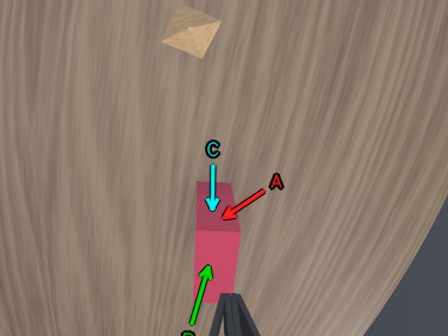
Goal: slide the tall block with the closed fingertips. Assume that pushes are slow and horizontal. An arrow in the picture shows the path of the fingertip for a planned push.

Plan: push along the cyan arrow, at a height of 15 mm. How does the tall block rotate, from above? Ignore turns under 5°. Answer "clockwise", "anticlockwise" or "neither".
neither
